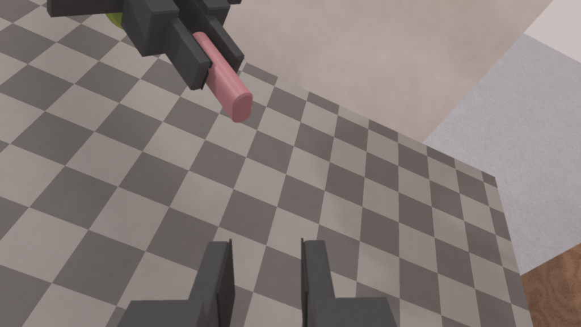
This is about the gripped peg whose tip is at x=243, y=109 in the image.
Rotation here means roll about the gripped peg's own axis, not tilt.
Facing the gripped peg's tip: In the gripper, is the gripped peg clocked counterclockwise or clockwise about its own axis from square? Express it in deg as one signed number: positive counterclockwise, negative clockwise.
+14.1
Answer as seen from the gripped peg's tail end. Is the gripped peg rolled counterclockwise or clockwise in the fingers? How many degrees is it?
Clockwise, 14.1 degrees
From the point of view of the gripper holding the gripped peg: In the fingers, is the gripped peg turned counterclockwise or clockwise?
Clockwise
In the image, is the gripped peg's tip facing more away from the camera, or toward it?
Toward
